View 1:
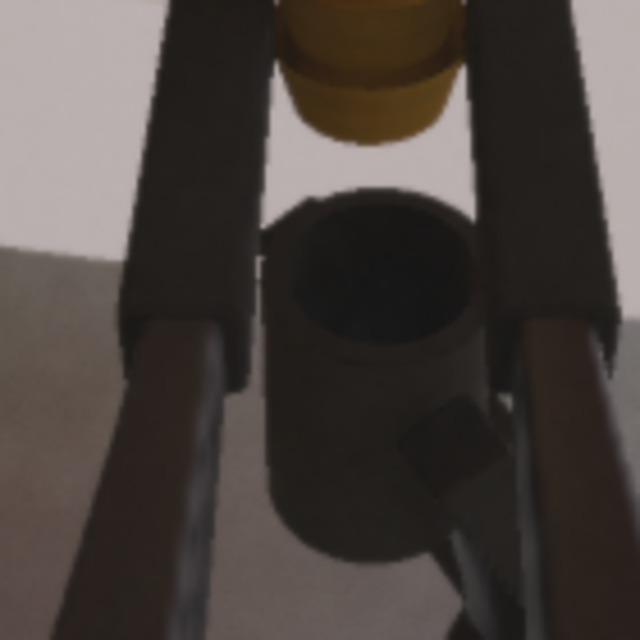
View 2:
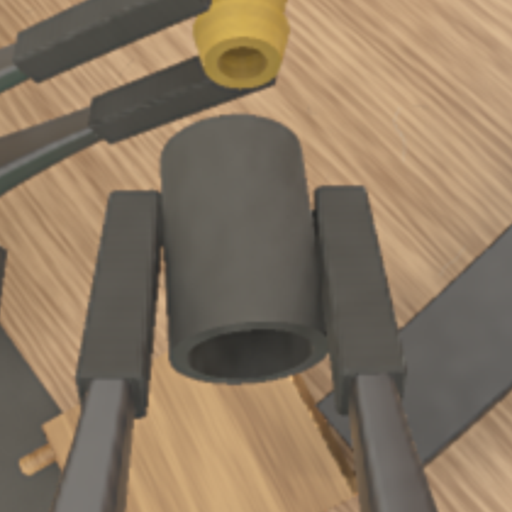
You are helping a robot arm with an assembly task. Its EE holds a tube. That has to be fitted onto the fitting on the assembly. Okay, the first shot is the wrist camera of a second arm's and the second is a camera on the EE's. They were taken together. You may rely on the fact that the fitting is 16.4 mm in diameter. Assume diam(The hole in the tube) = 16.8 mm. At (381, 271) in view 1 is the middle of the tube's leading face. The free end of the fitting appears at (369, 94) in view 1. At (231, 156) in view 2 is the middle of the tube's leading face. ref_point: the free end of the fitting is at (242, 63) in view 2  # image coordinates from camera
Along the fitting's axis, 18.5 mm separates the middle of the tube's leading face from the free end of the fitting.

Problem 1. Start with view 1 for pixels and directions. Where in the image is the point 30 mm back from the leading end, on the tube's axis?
(372, 465)
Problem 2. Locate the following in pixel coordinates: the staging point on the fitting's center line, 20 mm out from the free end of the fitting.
(369, 268)
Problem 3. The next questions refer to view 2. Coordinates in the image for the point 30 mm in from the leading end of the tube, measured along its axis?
(248, 341)
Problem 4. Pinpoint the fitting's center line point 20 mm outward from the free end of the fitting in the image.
(245, 165)
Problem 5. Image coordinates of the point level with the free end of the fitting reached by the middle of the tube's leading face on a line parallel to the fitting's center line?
(229, 63)
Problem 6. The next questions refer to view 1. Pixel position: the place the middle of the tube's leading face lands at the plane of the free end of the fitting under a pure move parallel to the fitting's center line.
(383, 109)
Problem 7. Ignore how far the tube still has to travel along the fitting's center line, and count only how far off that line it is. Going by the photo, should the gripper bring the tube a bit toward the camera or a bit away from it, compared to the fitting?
A bit away from the camera, 1.8 mm.
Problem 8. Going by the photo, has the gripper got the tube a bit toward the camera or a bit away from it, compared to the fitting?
A bit toward the camera, 1.8 mm.
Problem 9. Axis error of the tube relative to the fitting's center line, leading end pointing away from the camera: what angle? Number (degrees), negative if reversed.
-3
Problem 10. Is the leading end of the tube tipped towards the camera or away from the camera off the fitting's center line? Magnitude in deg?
towards, 3°
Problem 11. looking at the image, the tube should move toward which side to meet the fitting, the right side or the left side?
the left side
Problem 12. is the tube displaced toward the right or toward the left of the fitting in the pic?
toward the right
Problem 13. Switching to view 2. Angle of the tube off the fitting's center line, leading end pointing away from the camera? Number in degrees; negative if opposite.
0
